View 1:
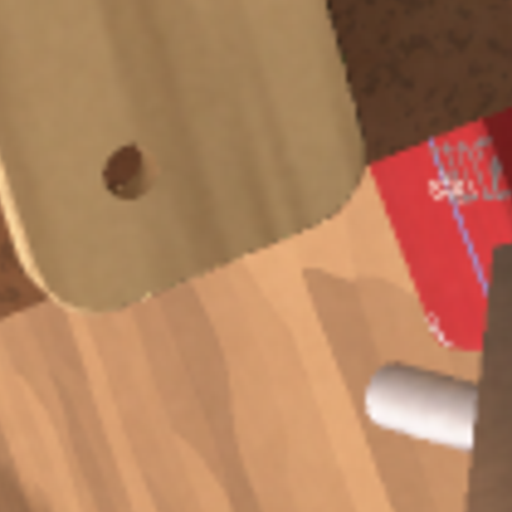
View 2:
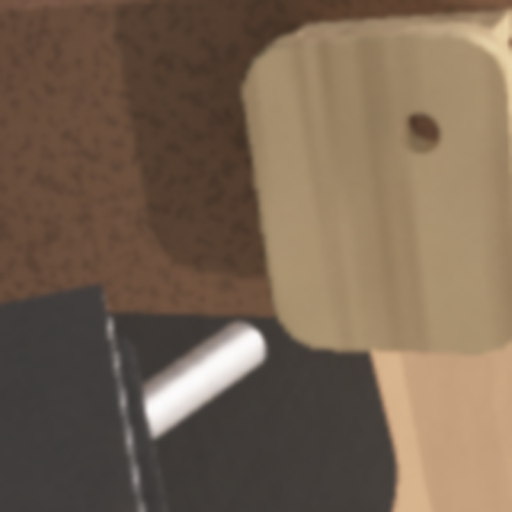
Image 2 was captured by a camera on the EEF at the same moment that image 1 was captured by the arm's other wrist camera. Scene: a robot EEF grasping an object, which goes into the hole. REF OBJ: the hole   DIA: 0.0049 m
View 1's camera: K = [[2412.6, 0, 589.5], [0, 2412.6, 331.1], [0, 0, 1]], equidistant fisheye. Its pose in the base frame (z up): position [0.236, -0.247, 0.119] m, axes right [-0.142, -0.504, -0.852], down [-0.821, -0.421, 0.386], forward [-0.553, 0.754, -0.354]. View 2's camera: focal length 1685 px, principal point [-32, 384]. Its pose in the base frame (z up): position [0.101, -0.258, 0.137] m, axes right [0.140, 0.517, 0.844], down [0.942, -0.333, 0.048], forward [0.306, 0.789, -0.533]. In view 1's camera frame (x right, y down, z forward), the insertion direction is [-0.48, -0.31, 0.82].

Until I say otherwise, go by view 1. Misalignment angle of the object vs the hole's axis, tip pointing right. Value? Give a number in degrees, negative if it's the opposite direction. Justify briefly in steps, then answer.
Tip at [392, 394]
10 mm back along its center line: [494, 423]
If it were straight, that would be at [459, 448]
The difference has a component of 40.0 px right
At about 14.76 px/mm, that's 40.0 / 14.76 = 2.7 mm
Its tail end leans asin(2.7 / 10) = 16° that way, so its tip points left
Answer: -16
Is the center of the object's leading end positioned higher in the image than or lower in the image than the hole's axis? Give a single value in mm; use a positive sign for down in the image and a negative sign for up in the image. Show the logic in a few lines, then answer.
Tip at [392, 394], hole at [130, 172]
Gap along the axis ≈ 56.0 mm
Pushed straight in, it lands at [123, 175]
Its miss has a component of 2.1 px down in the image
Scale that way ≈ 11.21 px/mm
Offset = 2.1 / 11.21 = 0.2 mm
Answer: 0.2
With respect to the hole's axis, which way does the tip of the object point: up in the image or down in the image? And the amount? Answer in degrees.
6° down
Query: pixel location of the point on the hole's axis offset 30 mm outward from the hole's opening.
[257, 274]
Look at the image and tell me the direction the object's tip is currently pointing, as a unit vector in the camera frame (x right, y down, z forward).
[-0.70, -0.16, 0.70]
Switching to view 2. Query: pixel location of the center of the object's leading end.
[245, 343]
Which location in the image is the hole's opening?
[419, 133]
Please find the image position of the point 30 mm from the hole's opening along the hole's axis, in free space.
[332, 233]
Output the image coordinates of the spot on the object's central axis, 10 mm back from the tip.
[174, 393]
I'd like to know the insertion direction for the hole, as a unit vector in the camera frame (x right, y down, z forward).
[0.49, -0.45, 0.74]
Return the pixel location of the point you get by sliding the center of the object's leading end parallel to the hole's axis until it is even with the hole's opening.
[425, 133]
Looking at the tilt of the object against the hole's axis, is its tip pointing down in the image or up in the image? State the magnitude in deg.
6° up
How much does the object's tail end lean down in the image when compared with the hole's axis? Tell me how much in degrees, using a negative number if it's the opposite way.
6
